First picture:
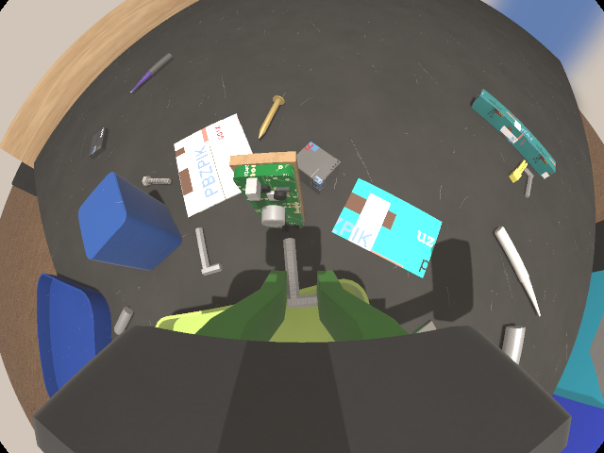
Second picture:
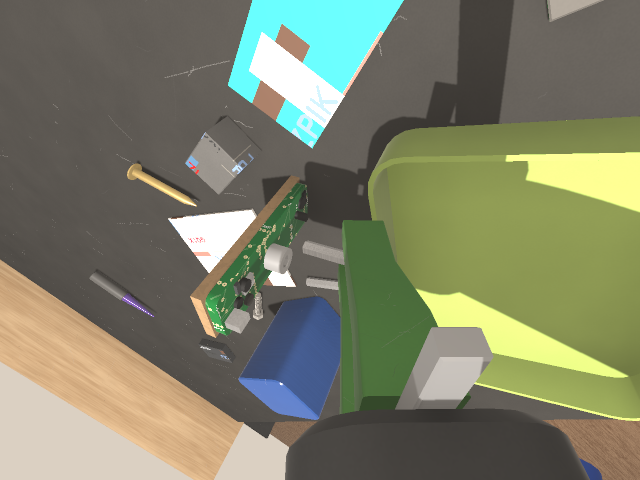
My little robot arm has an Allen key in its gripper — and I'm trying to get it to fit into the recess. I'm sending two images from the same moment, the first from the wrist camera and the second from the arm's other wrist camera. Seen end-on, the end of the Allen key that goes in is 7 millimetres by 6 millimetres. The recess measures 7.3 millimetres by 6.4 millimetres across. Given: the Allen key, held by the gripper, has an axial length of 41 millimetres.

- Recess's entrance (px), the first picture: (273, 224)
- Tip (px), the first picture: (288, 239)
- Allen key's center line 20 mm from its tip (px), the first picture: (291, 271)
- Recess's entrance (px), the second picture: (286, 261)
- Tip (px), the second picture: (304, 246)
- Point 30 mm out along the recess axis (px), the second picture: (341, 279)
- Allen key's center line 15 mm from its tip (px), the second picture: (332, 254)
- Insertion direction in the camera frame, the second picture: [-0.92, -0.28, 0.26]
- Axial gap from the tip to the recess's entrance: 0.0081 m
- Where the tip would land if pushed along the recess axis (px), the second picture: (290, 242)
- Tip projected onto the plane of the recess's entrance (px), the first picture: (289, 226)
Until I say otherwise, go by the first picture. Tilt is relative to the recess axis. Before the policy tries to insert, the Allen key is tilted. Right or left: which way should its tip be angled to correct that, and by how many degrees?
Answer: Right, 5 degrees
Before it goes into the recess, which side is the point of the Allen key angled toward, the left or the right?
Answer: It's angled toward the left.
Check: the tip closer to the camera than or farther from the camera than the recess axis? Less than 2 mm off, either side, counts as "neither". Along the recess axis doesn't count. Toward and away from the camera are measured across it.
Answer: Farther
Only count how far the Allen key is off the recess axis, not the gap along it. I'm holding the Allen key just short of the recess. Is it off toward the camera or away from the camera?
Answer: It's off away from the camera.
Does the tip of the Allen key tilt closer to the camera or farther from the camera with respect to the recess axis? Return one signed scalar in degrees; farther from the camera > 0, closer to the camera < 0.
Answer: 4
